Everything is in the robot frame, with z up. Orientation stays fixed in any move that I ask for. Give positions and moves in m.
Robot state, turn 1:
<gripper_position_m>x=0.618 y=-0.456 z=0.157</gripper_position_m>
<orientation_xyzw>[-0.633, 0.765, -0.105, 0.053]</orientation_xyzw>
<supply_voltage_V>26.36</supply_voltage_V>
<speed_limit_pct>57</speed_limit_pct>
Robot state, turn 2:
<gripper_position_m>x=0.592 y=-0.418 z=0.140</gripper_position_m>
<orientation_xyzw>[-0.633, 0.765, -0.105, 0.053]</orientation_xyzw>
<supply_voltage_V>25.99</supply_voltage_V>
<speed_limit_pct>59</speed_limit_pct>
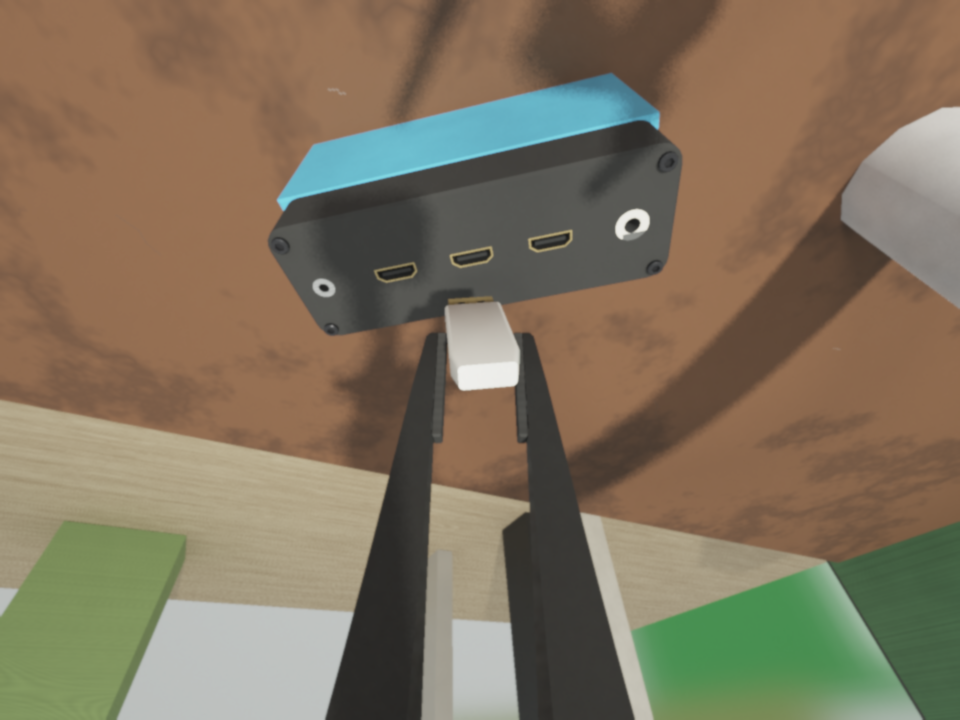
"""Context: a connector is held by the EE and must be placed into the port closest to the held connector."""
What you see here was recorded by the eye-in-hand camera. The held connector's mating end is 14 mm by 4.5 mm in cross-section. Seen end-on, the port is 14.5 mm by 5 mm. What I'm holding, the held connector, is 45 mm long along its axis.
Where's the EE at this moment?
x=0.592 y=-0.418 z=0.140

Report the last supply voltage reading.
25.99 V

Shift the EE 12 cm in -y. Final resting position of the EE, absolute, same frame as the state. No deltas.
x=0.592 y=-0.538 z=0.140
